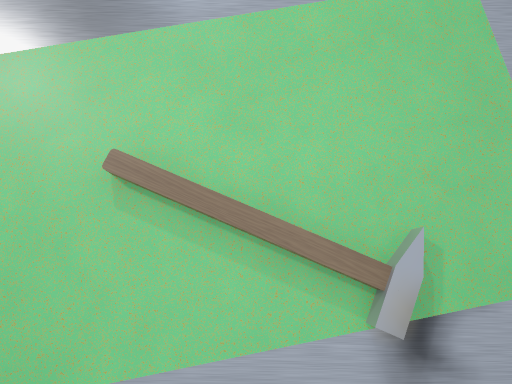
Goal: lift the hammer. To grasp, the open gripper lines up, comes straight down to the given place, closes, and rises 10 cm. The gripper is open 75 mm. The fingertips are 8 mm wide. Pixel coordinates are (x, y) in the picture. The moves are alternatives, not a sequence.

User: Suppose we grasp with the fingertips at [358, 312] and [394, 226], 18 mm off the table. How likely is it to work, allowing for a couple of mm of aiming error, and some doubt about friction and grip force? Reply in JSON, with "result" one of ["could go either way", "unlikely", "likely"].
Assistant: {"result": "could go either way"}

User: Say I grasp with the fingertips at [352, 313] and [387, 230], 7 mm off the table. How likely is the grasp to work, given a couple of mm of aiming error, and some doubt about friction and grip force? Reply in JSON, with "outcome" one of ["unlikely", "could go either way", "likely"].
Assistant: {"outcome": "likely"}

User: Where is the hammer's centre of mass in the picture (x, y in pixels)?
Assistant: [371, 276]

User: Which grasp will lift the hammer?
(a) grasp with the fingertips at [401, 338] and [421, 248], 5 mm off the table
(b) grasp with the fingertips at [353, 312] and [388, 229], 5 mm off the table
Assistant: (b)

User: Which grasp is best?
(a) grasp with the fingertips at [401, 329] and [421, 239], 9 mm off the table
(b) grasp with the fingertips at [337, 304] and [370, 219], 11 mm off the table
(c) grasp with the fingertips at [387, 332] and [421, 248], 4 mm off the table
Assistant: (b)

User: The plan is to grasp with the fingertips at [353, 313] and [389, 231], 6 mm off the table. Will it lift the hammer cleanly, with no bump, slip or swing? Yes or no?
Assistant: Yes

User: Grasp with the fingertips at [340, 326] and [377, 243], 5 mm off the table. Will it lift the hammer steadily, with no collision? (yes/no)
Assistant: yes

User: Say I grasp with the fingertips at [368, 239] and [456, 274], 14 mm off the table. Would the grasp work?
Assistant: Yes.
